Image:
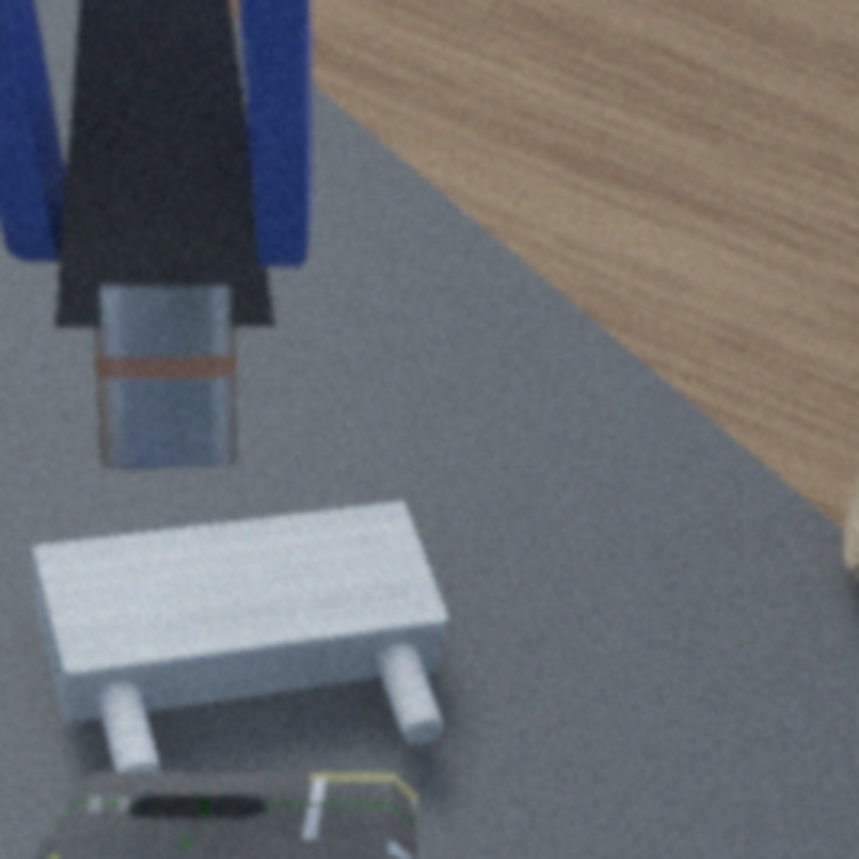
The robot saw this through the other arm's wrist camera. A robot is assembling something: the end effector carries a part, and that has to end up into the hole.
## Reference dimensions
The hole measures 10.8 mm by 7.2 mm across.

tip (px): (168, 462)
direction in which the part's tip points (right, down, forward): [-0.01, 0.95, 0.30]
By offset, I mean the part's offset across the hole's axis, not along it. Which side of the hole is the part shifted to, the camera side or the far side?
The far side, 3.9 mm.
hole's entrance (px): (198, 804)
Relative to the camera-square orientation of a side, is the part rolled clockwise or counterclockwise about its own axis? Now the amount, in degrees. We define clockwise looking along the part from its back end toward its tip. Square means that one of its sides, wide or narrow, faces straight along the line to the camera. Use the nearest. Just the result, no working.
3.0° counterclockwise
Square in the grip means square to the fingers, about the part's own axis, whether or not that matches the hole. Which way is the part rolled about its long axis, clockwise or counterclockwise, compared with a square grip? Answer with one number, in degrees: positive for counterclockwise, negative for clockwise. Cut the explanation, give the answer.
+10.3
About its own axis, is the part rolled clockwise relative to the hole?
no
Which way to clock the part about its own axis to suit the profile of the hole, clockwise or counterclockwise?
clockwise
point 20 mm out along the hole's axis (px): (191, 555)
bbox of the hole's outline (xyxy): [128, 791, 266, 817]
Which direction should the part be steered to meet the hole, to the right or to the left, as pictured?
It should be steered to the right.
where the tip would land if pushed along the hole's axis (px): (178, 791)
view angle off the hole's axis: 73.3°
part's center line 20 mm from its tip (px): (160, 193)
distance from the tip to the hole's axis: 4.1 mm
